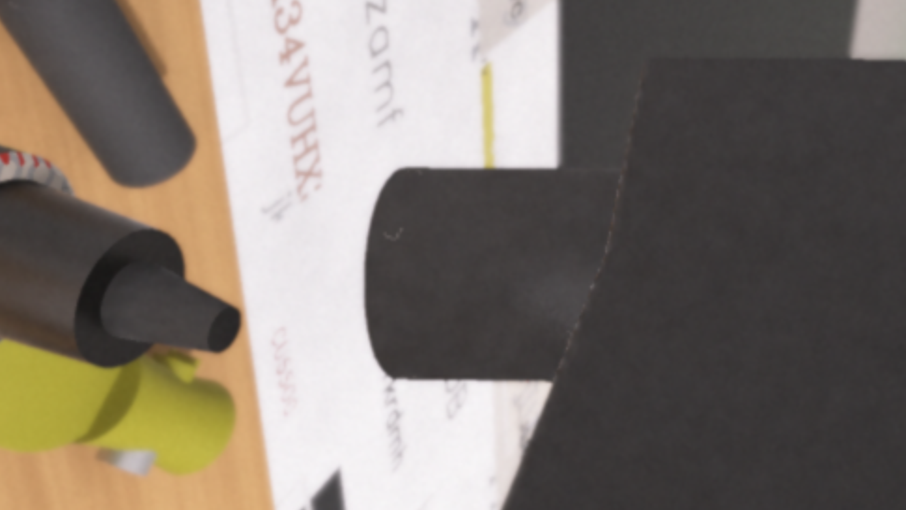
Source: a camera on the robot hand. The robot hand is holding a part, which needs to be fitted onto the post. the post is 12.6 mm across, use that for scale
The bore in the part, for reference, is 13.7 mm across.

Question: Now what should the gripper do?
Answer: Swing the part's back end 17° down in the image and 8° toward the camera, pivoting on its leading end. Shift the part 8 mm down in the image and 4 mm toward the camera. Then slide it straight on.
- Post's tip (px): [225, 329]
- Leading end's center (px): [399, 272]
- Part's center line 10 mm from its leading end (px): [524, 273]
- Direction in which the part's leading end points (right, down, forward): [-1.00, -0.01, 0.04]
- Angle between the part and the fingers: 90°
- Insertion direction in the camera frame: [-0.94, -0.25, 0.25]
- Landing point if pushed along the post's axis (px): [295, 239]
